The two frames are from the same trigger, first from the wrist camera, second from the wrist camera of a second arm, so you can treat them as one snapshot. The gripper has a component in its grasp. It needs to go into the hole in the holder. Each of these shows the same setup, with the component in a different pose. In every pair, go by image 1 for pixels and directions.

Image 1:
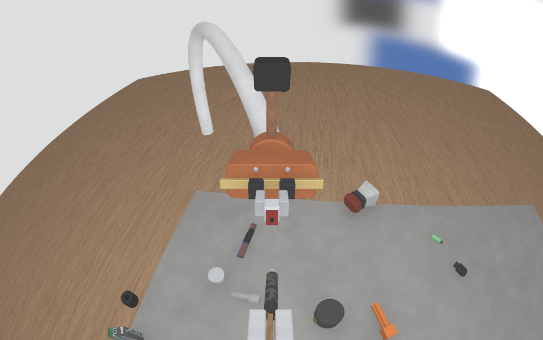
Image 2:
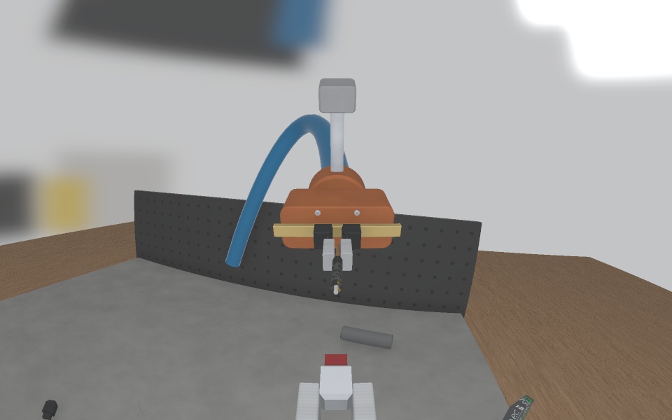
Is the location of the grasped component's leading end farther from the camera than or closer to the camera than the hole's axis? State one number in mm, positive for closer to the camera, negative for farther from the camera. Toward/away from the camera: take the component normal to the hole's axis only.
-2
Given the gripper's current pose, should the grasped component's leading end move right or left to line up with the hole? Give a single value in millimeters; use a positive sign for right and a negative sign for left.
0
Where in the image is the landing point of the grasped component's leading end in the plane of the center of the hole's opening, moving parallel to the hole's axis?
(272, 221)
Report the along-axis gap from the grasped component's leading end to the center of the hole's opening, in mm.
53

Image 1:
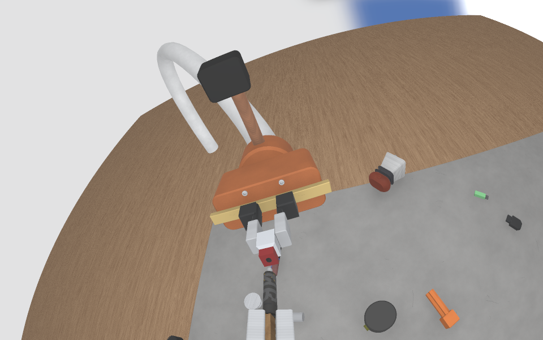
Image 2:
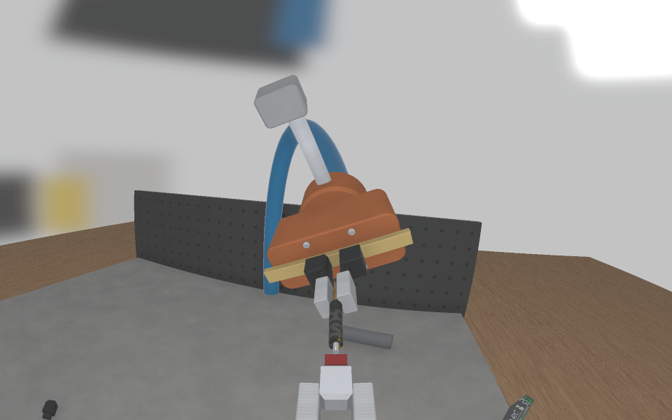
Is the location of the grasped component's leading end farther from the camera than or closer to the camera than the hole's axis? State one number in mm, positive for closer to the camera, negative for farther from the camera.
-1
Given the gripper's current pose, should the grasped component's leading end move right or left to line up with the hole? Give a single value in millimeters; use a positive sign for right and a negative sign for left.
-1
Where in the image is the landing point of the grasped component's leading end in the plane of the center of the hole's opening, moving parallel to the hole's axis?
(269, 261)
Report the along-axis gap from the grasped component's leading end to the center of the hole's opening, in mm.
7
